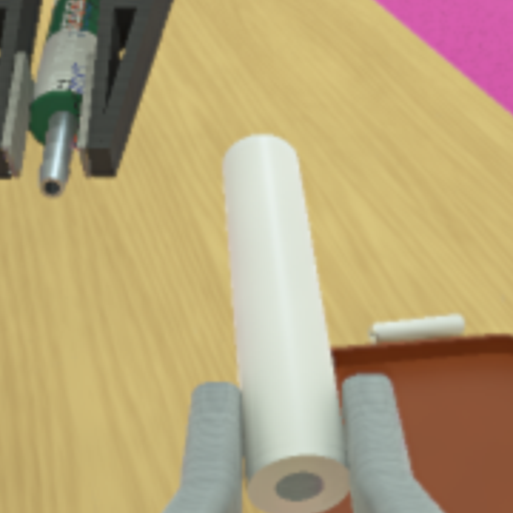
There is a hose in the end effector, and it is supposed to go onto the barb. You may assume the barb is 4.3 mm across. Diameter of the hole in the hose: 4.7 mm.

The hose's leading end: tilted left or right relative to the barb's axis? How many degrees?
1° left

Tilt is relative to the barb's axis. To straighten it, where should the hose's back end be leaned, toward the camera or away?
It should be leaned toward the camera.

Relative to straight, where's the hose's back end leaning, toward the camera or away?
It's leaning away from the camera.

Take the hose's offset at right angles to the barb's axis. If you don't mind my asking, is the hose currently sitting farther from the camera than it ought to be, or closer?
closer

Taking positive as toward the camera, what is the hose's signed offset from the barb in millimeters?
+6.2 mm

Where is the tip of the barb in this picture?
(51, 187)

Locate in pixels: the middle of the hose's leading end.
(260, 163)

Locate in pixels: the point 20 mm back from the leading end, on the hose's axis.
(273, 268)

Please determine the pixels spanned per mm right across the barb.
7.6

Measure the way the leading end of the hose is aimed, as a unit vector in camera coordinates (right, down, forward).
[-0.11, -0.63, 0.77]

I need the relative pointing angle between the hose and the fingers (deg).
21

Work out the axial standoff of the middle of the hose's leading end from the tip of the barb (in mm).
2.6

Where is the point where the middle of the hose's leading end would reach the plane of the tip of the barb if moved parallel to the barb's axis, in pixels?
(258, 153)
